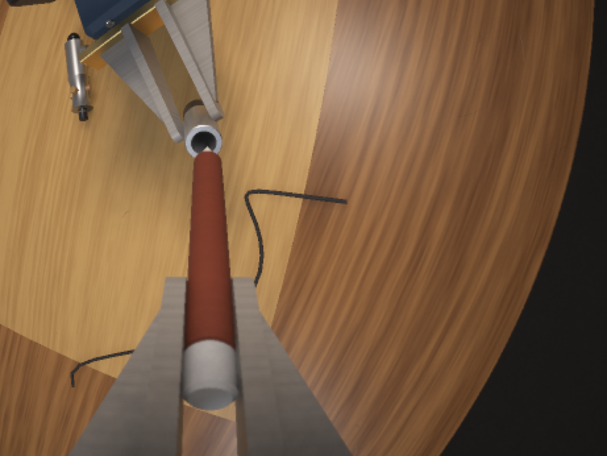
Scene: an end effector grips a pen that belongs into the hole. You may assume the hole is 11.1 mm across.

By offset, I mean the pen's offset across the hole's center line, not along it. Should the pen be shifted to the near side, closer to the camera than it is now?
No
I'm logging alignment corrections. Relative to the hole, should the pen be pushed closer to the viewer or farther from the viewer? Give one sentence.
It should be pushed farther from the viewer.
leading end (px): (207, 148)
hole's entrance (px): (203, 143)
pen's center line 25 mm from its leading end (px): (207, 180)
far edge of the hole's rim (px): (205, 154)
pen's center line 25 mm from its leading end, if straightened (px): (213, 180)
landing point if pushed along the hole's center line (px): (202, 123)
